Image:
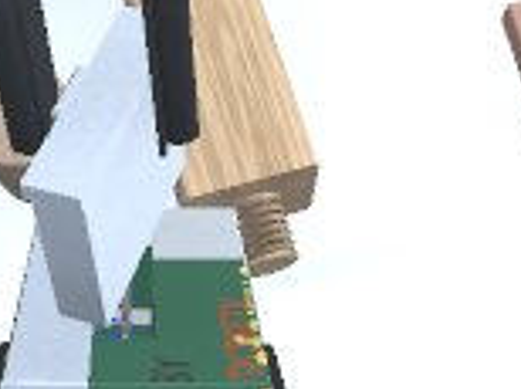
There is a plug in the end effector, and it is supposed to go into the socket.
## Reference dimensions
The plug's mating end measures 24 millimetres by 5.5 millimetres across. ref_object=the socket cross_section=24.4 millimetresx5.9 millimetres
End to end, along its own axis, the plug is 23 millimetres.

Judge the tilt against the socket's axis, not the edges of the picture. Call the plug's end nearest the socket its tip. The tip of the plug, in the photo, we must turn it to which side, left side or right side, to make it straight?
left
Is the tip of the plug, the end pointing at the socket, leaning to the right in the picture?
Yes
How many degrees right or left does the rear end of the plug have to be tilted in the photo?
6° right.
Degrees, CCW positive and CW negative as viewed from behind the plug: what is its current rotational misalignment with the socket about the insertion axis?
-22°
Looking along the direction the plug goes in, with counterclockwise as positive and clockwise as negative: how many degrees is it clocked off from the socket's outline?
-22°
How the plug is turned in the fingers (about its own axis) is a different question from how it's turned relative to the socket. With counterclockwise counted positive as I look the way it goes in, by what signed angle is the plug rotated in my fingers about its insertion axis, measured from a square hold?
-22°
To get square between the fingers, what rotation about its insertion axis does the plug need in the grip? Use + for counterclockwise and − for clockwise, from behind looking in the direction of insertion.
22°
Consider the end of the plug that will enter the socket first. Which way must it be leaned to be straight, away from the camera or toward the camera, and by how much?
Toward the camera, 29°
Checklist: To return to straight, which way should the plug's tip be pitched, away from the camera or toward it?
The tip should be pitched 29° toward the camera.
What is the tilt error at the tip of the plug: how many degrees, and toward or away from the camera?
29° away from the camera
